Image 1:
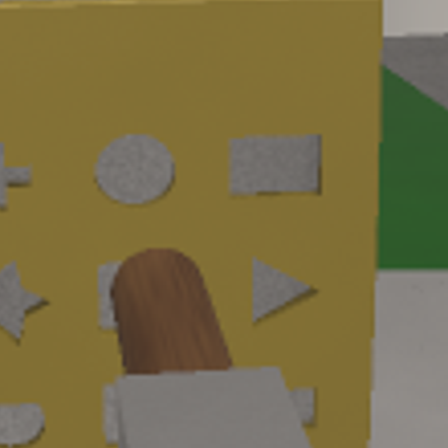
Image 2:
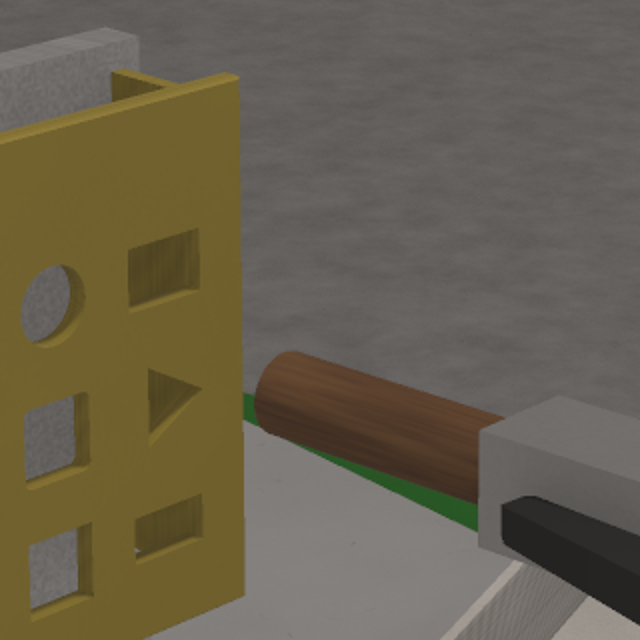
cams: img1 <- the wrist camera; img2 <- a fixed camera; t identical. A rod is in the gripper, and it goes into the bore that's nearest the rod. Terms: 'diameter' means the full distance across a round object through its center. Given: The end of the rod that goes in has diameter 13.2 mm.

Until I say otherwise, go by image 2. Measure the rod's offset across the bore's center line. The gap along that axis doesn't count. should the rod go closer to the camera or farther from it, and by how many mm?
closer to the camera, 1.2 mm
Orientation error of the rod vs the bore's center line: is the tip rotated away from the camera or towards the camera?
towards
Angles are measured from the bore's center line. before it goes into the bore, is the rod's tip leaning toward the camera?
yes
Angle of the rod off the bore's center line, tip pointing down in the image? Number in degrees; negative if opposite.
1
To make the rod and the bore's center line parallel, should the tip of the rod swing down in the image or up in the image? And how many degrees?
up, 1°
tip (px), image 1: (157, 291)
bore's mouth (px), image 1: (135, 172)
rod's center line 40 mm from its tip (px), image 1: (191, 420)
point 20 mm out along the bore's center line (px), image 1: (140, 210)
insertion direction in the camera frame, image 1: [-0.06, -0.32, 0.95]
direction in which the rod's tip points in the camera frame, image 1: [-0.10, -0.31, 0.94]
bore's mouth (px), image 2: (53, 306)
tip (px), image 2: (284, 392)
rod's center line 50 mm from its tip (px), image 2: (542, 478)
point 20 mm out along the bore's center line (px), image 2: (136, 336)
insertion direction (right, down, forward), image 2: [-0.72, -0.21, 0.66]
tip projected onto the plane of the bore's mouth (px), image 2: (57, 310)
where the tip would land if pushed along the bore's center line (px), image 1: (140, 178)
